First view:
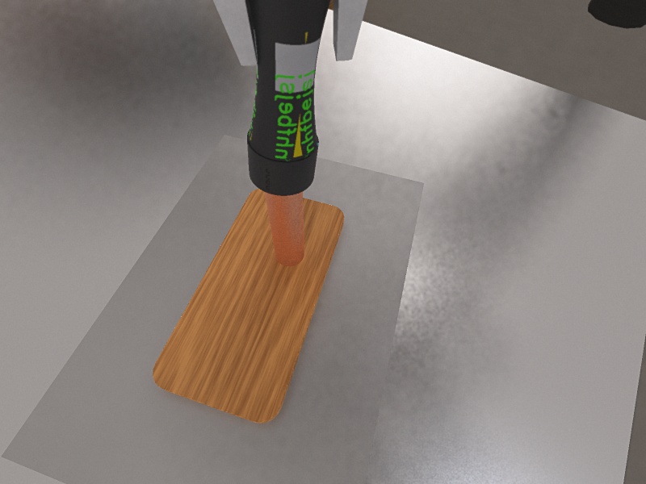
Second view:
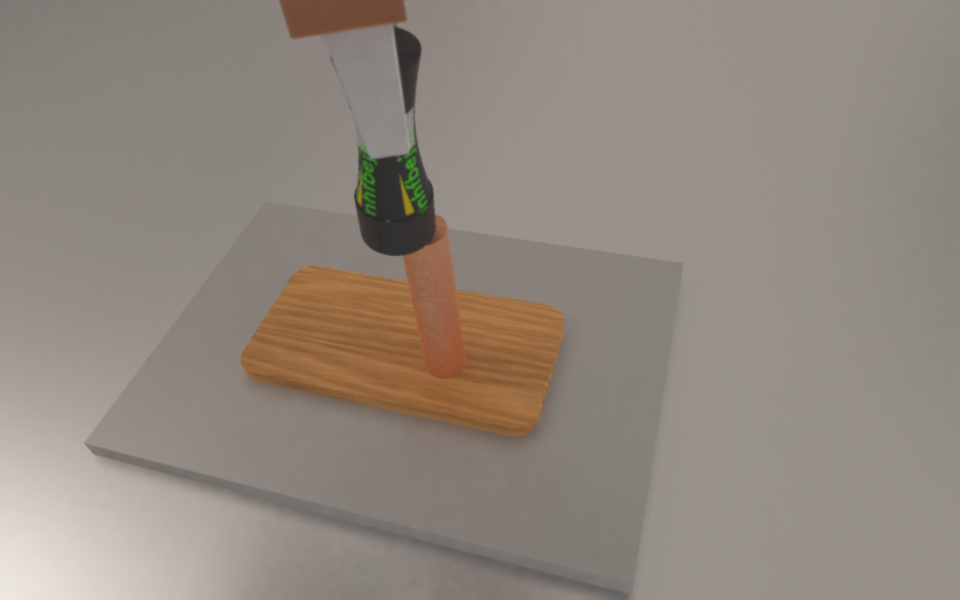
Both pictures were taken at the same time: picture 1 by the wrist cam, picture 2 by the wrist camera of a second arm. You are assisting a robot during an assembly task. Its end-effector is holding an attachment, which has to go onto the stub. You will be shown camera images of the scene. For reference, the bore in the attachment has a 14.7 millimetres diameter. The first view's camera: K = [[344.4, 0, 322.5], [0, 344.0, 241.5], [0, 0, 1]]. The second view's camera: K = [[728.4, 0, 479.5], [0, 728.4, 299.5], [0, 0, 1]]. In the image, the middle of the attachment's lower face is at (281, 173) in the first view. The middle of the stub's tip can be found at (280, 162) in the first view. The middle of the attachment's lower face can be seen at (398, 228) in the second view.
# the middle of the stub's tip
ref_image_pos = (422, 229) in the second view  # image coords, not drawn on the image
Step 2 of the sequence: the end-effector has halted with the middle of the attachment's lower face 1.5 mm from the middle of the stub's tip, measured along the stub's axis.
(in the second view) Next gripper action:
Swing the attachment's rear end 3.2 degrees to the left and 6.1 degrees further from the camera, pivoting on its leading end. Shift the attachment 6 mm to the right. Then guide it straight on.
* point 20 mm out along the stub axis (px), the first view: (275, 109)
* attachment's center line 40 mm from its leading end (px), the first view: (287, 36)
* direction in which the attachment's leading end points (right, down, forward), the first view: [-0.13, 0.59, 0.79]
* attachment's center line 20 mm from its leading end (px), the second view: (391, 172)
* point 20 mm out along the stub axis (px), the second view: (412, 169)
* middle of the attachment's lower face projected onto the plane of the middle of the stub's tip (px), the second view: (399, 232)
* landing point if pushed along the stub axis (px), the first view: (282, 176)
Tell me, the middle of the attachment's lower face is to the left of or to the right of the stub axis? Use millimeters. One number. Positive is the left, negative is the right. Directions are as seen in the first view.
0
